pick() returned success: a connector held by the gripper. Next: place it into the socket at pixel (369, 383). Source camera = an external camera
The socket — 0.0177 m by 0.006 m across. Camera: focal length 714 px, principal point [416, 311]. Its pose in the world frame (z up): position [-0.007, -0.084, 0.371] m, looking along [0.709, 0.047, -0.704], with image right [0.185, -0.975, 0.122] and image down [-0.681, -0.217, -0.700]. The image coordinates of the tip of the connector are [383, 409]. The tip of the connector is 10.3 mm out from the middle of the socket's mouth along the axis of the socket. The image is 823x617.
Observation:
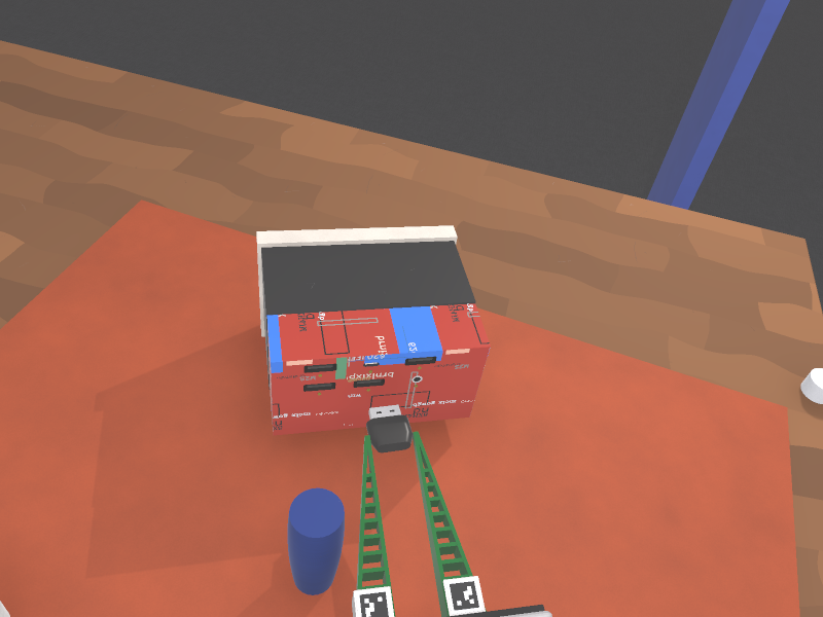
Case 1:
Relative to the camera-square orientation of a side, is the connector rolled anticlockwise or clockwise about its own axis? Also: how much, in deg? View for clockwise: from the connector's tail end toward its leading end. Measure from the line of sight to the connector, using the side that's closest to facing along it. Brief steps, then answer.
Across its leading end, its midline runs from [368, 411] to [398, 407]
Square to the camera, that would run from [369, 413] to [398, 405]
So it's rolled about 13° clockwise
=> clockwise, 13°
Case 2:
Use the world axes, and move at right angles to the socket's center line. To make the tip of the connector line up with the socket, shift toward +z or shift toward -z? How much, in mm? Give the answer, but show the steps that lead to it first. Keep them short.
Move to the right ≈ -5.1 mm, along [0.37, -0.91, 0.20]
Move further from the camera ≈ -13.0 mm, along [0.08, -0.19, -0.98]
z: -5.1 × 0.2 + -13.0 × -0.98 = 11.7 mm
=> +z, 11.7 mm
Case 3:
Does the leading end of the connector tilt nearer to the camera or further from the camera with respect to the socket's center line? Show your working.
Leading end at [383, 409]
20 mm back along its center line: [391, 436]
If it were straight, that would be at [389, 438]
The difference has a component of 1.6 px nearer to the camera
At about 1.01 px/mm, that's 1.6 / 1.01 = 1.6 mm
Its tail end leans asin(1.6 / 20) = 5° that way, so its leading end points further from the camera
=> further
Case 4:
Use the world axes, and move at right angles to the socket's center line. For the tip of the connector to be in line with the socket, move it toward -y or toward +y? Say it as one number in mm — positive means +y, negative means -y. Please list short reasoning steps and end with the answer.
Move to the right ≈ -5.1 mm, along [0.37, -0.91, 0.20]
Move further from the camera ≈ -13.0 mm, along [0.08, -0.19, -0.98]
y: -5.1 × -0.91 + -13.0 × -0.19 = 7.1 mm
=> 7.1
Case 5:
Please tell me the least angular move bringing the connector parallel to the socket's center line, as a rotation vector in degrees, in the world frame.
[2, -5, -2]
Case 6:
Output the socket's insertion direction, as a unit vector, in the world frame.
[0.93, 0.38, 0.00]
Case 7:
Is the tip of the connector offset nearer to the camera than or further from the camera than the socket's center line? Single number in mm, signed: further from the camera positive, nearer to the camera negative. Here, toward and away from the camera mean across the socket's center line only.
13.0
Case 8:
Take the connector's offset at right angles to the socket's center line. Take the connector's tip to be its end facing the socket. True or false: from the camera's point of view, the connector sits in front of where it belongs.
False
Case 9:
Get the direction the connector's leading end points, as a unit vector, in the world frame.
[0.91, 0.40, -0.09]
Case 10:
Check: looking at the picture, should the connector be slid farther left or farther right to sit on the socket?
Farther left
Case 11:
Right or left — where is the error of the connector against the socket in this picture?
Right
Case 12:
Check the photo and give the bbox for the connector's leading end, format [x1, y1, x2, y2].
[368, 404, 398, 414]
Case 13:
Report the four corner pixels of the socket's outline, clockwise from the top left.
[353, 380], [385, 378], [384, 385], [353, 387]
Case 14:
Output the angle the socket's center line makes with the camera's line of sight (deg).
52°
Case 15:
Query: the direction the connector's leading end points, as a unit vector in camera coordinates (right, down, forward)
[-0.23, -0.65, 0.73]
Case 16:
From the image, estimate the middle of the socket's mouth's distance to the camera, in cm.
40.4 cm
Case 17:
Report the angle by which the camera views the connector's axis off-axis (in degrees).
50°
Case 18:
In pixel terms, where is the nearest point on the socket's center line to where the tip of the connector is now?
[371, 397]
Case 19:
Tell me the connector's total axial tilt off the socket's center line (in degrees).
5°
